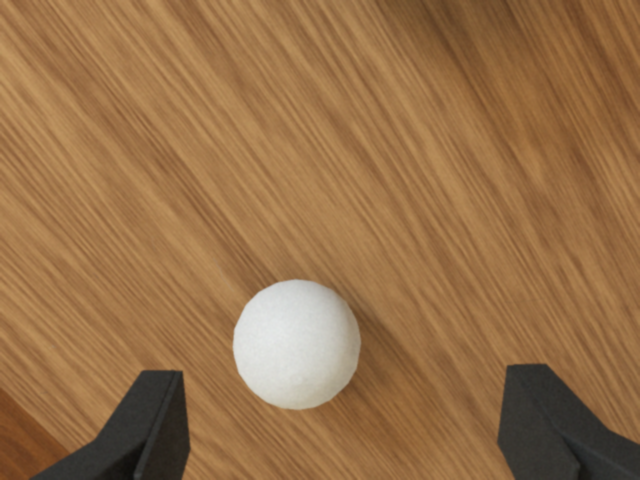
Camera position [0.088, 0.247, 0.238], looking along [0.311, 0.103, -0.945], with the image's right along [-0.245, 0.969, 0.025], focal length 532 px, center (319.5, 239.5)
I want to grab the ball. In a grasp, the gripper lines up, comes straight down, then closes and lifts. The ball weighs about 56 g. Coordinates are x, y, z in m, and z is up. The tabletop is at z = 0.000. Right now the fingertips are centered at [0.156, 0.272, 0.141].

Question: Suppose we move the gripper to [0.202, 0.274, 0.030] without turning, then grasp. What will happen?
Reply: It's held firmly, and lifts cleanly.
